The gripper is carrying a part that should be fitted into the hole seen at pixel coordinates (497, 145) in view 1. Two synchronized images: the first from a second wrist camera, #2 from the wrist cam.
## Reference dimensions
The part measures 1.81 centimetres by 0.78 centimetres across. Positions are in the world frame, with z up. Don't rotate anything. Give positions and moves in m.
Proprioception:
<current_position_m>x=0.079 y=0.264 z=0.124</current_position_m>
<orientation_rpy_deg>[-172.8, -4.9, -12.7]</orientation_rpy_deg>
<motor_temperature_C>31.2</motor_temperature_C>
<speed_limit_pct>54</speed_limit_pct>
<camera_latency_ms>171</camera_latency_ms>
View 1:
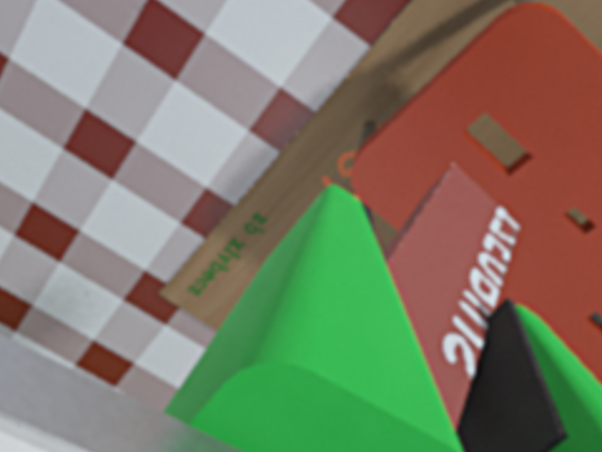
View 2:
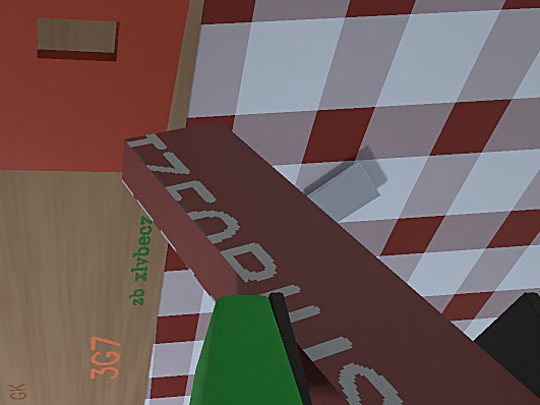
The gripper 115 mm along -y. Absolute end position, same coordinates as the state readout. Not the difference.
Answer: x=0.079 y=0.149 z=0.124
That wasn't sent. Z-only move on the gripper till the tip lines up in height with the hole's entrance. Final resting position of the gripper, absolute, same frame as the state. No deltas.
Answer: x=0.079 y=0.264 z=0.077
